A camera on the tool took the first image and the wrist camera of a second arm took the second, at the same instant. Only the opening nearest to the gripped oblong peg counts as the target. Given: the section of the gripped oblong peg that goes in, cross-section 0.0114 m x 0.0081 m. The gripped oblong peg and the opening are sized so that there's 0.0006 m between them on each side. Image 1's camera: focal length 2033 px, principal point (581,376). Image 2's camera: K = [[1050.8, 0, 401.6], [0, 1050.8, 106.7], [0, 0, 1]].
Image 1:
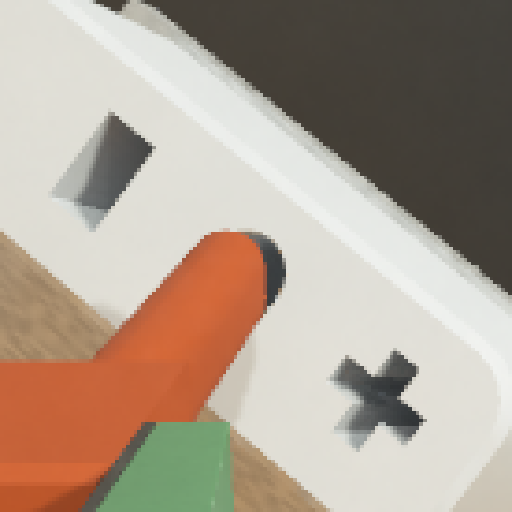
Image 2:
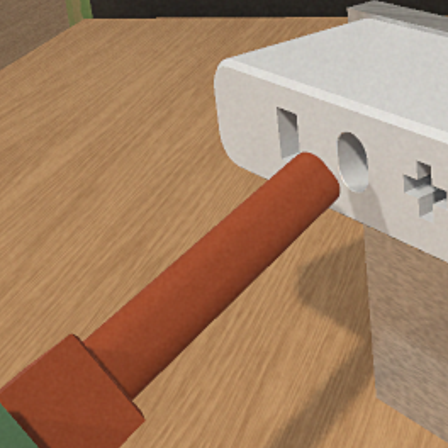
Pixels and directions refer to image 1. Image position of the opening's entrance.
(236,284)

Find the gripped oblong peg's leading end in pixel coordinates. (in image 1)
(227,282)

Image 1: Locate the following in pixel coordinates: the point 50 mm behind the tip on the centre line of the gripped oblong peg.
(126,414)

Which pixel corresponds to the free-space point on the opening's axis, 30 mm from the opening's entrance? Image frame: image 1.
(127,260)

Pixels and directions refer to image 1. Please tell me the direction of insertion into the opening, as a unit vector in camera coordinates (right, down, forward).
[0.19, 0.03, 0.98]

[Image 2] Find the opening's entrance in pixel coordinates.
(352,162)

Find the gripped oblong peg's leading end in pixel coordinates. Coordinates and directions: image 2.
(316,177)

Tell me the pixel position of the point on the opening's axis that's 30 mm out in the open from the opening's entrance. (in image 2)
(224,213)

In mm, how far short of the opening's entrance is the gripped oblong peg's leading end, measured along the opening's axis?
11.1 mm

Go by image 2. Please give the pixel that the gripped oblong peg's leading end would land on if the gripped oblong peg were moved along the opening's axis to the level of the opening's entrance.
(361,159)

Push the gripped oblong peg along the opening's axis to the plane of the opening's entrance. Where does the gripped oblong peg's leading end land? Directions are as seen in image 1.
(263,290)

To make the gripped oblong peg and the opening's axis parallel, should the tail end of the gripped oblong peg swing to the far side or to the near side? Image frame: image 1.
Far side

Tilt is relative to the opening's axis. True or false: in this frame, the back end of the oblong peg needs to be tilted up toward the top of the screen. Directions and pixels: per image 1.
True

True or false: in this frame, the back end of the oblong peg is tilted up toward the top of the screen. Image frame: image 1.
False

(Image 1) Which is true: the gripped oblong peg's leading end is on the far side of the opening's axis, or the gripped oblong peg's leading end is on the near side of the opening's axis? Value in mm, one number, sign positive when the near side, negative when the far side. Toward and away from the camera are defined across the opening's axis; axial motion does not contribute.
3.2

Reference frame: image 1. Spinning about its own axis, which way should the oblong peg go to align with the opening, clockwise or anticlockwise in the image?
It should go clockwise.

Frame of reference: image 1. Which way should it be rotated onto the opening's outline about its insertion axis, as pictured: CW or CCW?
CW

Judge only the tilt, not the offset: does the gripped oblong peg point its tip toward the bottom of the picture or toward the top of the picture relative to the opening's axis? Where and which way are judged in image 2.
Up

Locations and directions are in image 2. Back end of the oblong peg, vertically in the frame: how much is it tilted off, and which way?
15°, down

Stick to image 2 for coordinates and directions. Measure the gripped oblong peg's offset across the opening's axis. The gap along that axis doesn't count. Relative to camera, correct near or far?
Far

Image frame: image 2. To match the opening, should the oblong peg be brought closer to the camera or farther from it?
Farther
